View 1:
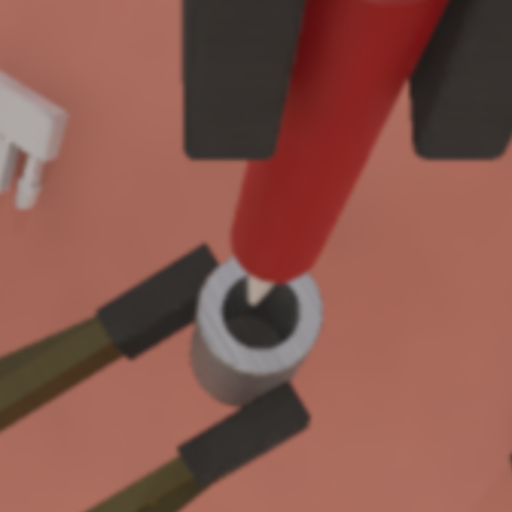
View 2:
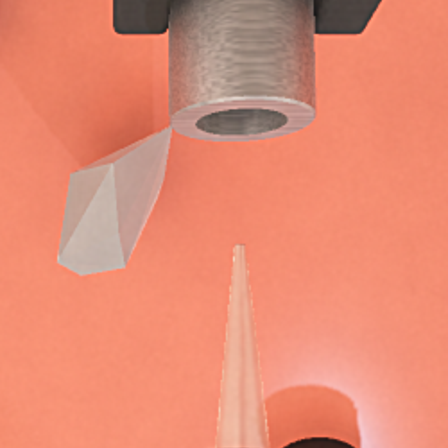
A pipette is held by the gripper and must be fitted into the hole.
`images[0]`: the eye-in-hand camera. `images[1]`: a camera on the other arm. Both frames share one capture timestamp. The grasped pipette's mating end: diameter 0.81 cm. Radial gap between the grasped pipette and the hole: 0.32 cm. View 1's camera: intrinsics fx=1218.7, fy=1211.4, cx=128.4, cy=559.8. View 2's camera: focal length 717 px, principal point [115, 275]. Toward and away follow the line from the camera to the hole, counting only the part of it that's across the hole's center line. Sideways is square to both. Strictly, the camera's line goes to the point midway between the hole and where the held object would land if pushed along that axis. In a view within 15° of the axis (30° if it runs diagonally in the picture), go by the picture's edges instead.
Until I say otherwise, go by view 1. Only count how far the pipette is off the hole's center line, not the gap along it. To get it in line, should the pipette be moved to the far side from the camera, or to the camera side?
To the far side from the camera, 4.4 mm.

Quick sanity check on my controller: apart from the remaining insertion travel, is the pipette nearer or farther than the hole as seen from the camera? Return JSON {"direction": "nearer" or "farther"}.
{"direction": "nearer"}

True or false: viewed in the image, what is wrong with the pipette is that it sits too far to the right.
False
